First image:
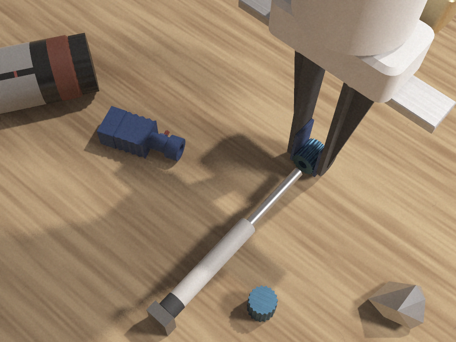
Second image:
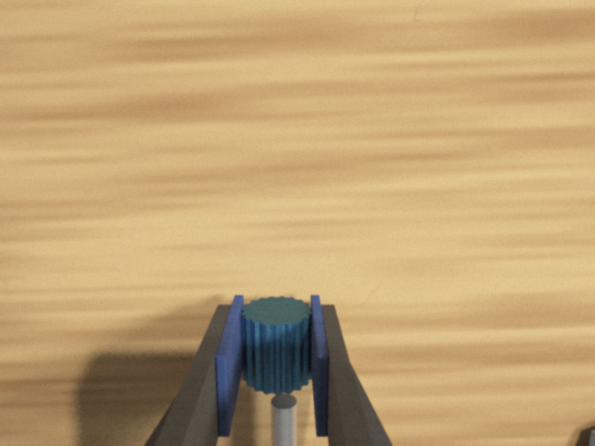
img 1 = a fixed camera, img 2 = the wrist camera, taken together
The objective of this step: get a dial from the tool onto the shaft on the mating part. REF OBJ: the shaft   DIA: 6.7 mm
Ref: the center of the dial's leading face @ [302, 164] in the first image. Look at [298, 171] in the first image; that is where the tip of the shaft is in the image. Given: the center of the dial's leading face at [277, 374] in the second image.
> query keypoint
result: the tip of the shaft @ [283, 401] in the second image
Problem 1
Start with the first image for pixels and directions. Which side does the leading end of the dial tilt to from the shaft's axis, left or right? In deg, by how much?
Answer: 0.0°
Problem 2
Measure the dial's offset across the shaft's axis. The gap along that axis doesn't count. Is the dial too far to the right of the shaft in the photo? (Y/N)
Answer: N
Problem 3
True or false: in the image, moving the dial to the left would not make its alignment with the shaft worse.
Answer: False
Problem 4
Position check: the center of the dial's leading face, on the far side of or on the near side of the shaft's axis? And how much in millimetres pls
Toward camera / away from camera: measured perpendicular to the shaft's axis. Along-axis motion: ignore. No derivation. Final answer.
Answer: far side, 1 mm
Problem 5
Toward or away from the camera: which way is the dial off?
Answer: Away from the camera
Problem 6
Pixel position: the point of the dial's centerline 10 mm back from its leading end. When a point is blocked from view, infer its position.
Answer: [311, 155]
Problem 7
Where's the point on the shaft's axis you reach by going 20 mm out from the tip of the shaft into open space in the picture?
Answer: [316, 153]
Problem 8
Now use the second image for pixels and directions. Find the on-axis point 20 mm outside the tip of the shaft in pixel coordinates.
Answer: [283, 329]
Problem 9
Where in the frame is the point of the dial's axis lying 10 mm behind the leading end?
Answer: [277, 338]
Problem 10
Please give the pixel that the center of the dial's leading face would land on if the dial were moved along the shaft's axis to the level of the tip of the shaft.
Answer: [277, 398]
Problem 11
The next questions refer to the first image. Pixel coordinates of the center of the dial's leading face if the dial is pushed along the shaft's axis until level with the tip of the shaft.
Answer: [296, 171]
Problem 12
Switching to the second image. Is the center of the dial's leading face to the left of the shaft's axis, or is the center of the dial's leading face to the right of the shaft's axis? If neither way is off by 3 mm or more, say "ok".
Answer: ok
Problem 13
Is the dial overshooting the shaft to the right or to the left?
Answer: left
